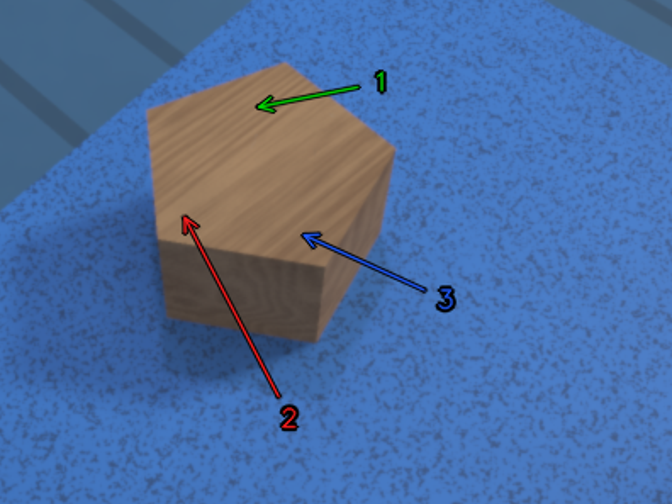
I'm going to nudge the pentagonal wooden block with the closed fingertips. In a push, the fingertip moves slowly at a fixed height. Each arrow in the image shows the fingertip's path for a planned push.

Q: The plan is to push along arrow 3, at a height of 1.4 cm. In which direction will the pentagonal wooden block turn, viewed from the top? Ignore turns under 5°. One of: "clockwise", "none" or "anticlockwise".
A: none
